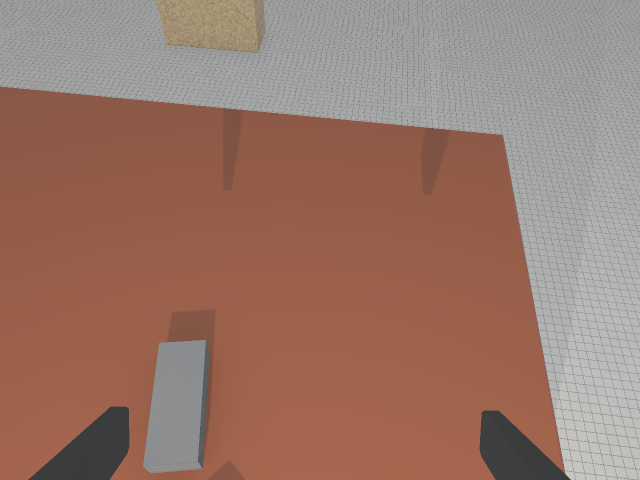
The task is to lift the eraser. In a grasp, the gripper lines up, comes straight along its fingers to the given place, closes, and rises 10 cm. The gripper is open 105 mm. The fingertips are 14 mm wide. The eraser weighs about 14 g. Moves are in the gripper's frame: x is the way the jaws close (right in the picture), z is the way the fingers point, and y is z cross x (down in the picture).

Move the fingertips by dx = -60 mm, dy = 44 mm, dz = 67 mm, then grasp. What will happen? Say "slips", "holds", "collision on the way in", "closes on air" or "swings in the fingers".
holds

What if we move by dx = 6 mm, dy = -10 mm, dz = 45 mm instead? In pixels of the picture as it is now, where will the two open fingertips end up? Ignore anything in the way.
(186, 344) and (455, 348)
